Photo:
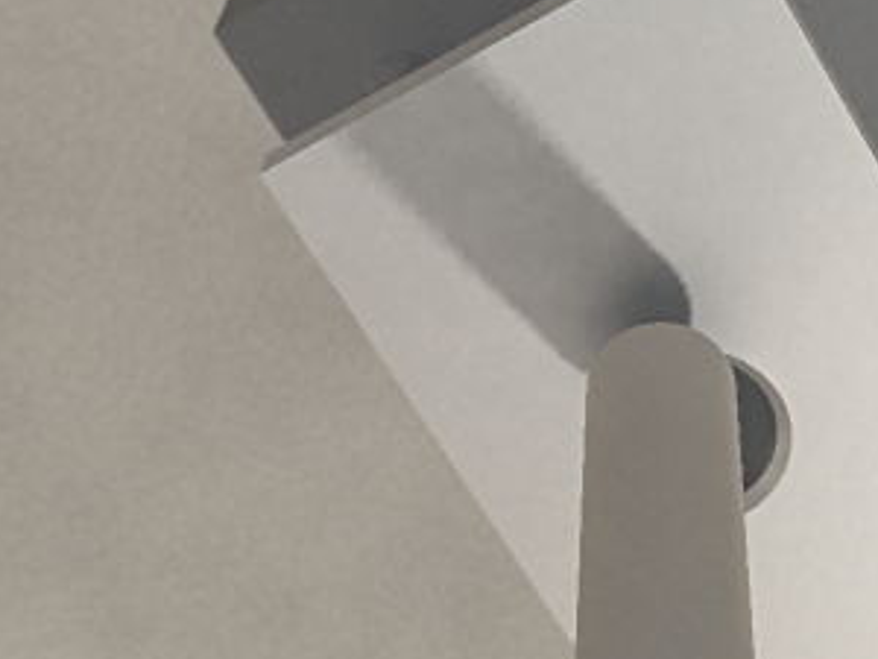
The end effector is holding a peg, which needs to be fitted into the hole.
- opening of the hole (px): (693, 439)
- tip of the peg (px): (661, 391)
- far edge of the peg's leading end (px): (662, 458)
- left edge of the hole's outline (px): (608, 440)
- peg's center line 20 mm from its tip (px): (663, 529)
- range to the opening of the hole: 20.0 cm
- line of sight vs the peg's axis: 25°
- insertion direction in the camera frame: [0.02, -0.42, 0.91]
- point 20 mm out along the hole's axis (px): (696, 576)
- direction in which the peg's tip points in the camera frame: [0.01, -0.42, 0.91]
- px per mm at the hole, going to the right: 14.3
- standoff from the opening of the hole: 5.6 mm
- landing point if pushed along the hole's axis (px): (660, 356)
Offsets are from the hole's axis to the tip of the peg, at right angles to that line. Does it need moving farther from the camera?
Yes.
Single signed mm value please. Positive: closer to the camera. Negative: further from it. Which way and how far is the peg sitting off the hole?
6.4
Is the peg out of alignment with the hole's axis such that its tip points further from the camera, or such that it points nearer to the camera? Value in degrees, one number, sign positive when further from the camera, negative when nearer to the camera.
0
